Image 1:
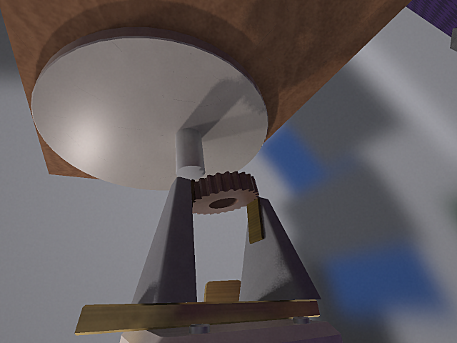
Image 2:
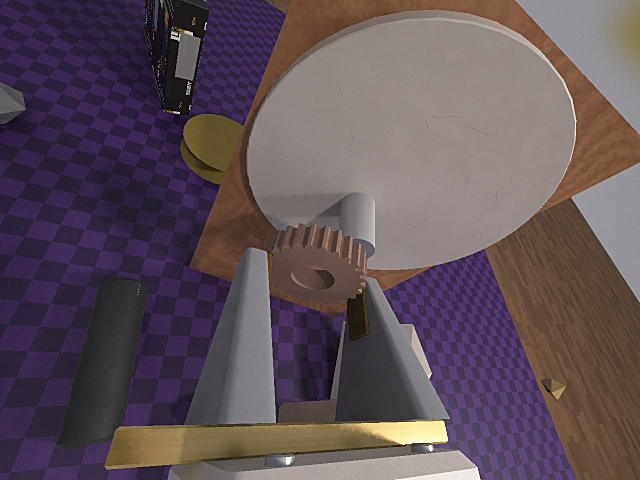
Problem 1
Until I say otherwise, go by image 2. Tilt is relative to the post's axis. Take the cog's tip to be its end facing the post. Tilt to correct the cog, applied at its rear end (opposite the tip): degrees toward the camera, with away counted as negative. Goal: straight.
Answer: -3.8°
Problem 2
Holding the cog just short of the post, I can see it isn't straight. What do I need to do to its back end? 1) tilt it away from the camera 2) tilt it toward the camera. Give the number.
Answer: 1
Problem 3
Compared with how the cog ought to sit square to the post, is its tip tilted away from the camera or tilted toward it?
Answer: Away from the camera
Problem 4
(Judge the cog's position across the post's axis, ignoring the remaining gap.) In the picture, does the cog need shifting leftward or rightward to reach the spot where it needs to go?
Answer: It needs shifting rightward.
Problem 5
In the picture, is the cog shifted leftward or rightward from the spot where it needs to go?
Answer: It's shifted leftward.
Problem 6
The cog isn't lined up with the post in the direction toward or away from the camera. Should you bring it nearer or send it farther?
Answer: Farther
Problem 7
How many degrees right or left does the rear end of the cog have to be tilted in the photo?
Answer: 2.5° right.
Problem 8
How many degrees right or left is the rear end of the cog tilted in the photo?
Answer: 2.5° left.
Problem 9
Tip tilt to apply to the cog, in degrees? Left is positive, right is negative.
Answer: +2.5°
